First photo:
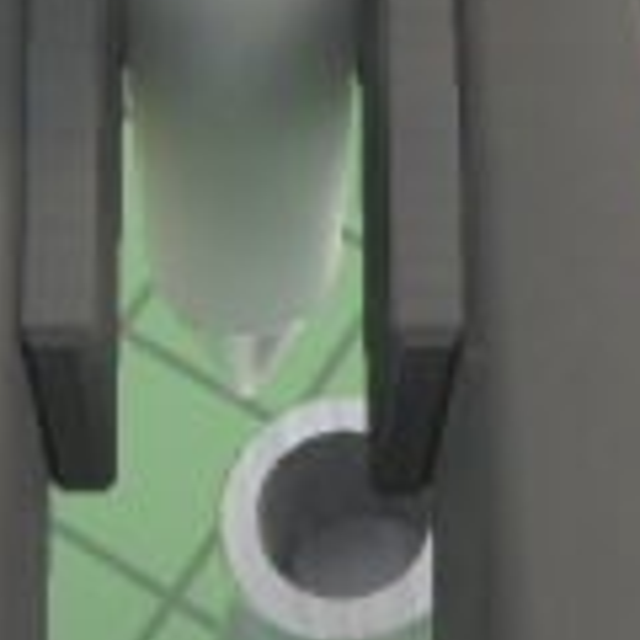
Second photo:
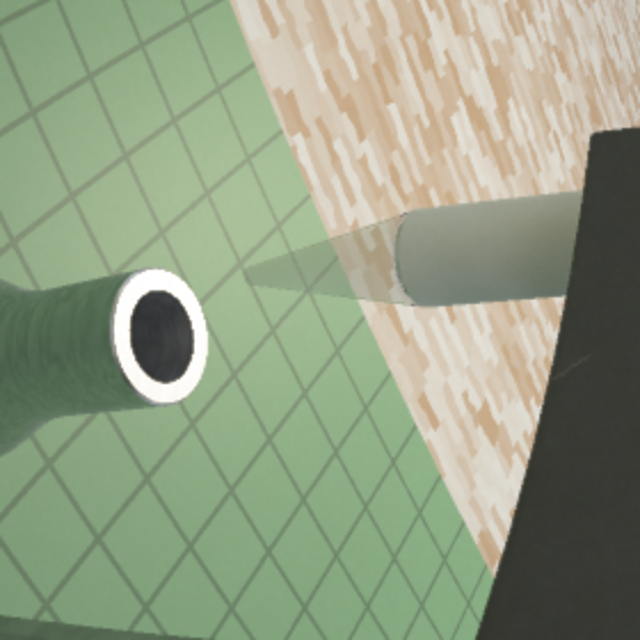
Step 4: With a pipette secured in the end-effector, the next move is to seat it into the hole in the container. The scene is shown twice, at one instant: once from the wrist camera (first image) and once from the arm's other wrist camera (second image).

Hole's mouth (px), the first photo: (343, 514)
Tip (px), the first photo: (241, 382)
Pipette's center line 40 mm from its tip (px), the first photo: (241, 65)
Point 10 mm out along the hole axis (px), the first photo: (329, 466)
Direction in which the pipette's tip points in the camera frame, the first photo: [0.04, 0.45, 0.89]
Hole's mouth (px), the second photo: (162, 336)
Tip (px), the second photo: (248, 276)
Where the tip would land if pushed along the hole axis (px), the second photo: (142, 296)
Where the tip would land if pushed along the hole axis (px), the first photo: (273, 469)

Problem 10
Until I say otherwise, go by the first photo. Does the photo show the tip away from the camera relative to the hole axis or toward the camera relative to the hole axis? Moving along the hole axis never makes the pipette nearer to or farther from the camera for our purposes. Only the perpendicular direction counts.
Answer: Away

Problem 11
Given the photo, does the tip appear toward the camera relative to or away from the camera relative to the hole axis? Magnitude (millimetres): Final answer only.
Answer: Away, 4.2 mm

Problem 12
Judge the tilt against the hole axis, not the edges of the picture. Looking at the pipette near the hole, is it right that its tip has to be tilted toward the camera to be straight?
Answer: Yes

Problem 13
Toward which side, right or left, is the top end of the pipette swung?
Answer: right

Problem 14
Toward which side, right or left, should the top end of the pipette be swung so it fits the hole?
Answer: left

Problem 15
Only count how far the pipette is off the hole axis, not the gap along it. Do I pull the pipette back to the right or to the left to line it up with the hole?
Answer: right

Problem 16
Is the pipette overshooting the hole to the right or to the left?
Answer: left

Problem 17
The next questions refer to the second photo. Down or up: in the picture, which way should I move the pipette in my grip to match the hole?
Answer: down

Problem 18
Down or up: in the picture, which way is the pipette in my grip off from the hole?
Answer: up

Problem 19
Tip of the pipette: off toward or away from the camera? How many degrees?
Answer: Toward, 6.0°

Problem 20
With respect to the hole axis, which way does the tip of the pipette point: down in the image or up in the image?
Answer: Up

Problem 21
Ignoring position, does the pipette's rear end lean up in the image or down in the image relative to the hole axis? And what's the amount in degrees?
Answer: Down, 3.5 degrees
